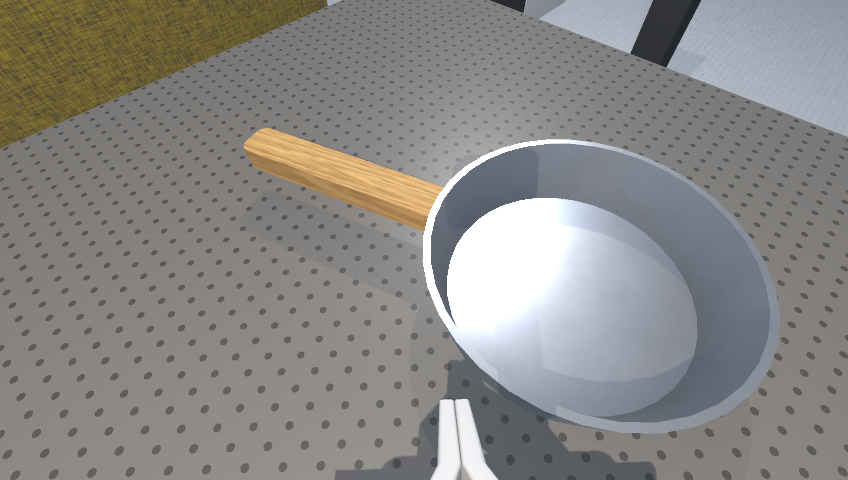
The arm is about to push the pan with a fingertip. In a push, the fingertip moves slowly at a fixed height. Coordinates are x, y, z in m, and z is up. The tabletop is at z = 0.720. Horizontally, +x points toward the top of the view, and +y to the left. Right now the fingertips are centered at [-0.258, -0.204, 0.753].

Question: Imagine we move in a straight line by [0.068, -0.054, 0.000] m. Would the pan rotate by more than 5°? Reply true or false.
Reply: false

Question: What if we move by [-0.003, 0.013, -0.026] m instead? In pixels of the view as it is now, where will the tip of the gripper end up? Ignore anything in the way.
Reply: [419, 440]

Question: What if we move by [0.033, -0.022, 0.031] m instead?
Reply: [518, 299]

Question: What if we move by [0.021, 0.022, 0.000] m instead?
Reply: [395, 361]
